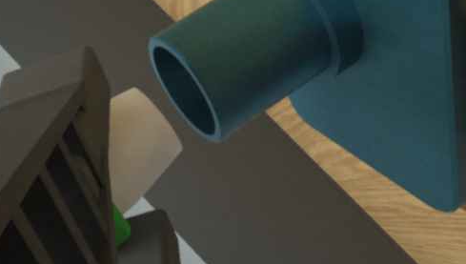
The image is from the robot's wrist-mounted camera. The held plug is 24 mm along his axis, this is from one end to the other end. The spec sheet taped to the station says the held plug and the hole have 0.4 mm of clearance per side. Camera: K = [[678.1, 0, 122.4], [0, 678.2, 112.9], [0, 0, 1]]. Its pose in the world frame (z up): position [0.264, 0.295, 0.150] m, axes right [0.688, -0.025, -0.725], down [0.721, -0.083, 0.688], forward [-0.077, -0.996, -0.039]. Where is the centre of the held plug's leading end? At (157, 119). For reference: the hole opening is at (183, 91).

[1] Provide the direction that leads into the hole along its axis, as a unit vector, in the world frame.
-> [0.17, -0.16, -0.97]
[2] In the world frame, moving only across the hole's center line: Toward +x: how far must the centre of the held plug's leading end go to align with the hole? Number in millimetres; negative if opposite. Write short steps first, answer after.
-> Move toward the bottom of the picture ≈ -1.6 mm, along [0.98, -0.05, 0.18]
Move away from the viewer ≈ 3.1 mm, along [-0.08, -0.99, 0.15]
x: -1.6 × 0.98 + 3.1 × -0.08 = -1.8 mm
So: -1.8
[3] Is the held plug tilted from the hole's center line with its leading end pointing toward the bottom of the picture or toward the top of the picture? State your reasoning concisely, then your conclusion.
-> Leading end at (157, 119)
10 mm back along its center line: (111, 154)
If it were straight, that would be at (109, 150)
The difference has a component of 4.8 px toward the bottom of the picture
At about 5.84 px/mm, that's 4.8 / 5.84 = 0.8 mm
Its back end leans asin(0.8 / 10) = 5° that way, so its leading end points toward the top of the picture
So: Up
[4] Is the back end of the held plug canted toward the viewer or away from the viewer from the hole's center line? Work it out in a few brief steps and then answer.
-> If it were straight, the held plug would be seen about 77° from end-on
It's seen about 80° from end-on
Its back end leans 80 - 77 = 3° away from the viewer, so its leading end points toward the viewer
So: Away
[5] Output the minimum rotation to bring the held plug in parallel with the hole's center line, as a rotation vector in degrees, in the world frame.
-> [-3, -5, 0]
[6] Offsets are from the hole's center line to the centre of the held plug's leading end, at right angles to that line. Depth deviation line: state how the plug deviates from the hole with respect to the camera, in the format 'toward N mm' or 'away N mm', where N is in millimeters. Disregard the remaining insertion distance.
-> toward 3.1 mm
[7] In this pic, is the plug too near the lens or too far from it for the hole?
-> Too near
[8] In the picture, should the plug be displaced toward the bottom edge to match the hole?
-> No
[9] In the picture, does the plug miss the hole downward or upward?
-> It misses downward in the picture.
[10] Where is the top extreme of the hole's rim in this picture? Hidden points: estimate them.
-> (154, 47)
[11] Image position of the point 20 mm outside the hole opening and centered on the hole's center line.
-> (90, 151)
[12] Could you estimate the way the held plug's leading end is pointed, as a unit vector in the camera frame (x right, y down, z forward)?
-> [0.78, -0.61, 0.14]
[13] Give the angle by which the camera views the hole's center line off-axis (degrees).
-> 74°
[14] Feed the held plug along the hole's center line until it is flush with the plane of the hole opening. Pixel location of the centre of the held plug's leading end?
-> (192, 96)
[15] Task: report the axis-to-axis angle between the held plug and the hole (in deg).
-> 6°
